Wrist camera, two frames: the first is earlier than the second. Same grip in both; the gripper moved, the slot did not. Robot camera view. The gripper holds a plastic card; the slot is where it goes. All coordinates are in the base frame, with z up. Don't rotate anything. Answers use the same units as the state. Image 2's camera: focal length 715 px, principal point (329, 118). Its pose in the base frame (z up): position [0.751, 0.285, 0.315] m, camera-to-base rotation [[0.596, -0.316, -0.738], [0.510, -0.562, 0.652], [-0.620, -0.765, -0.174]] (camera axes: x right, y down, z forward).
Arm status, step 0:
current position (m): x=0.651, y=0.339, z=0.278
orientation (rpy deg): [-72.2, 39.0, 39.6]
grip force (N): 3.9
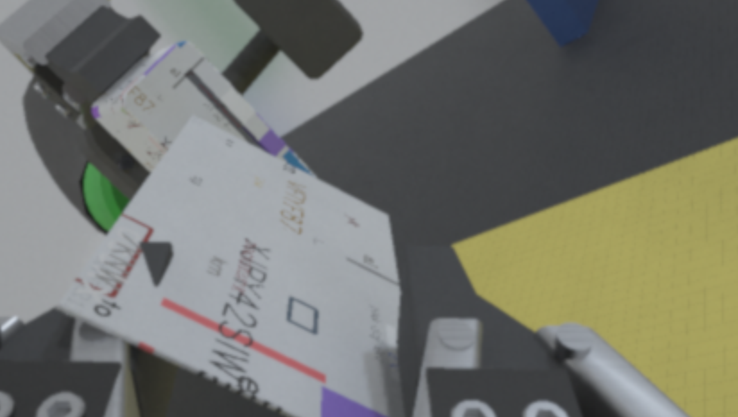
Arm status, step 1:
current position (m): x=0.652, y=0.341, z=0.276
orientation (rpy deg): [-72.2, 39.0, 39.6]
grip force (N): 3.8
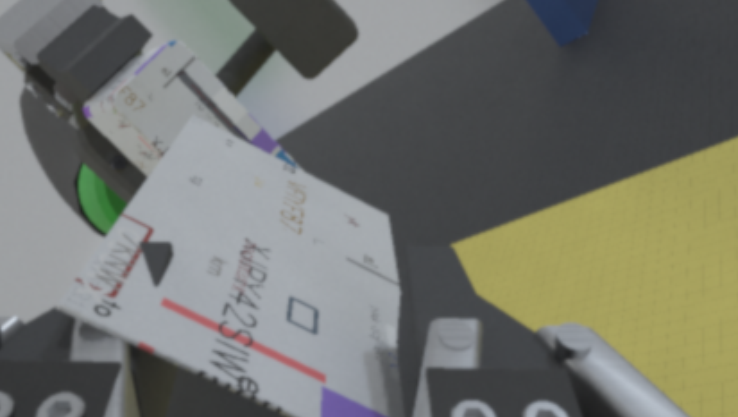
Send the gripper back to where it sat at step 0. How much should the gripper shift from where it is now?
x=-0.001, y=-0.002, z=0.002

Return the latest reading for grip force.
3.8 N

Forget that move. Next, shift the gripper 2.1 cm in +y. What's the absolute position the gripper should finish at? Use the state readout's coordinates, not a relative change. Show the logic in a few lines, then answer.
Now at x=0.652, y=0.341, z=0.276
Move by x=0.000, y=0.021, z=0.000
x: 0.652 + 0.000 = 0.652
y: 0.341 + 0.021 = 0.362
z: 0.276 + 0.000 = 0.276
Answer: x=0.652, y=0.362, z=0.276
